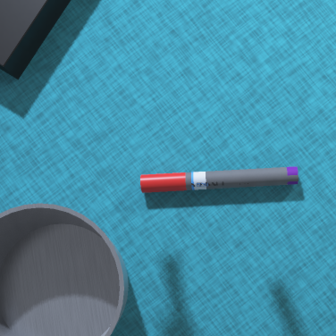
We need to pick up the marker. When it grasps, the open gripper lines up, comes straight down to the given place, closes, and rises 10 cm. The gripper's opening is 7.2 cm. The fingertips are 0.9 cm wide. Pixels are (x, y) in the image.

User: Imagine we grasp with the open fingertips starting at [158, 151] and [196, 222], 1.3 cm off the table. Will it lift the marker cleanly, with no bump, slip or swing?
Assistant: No
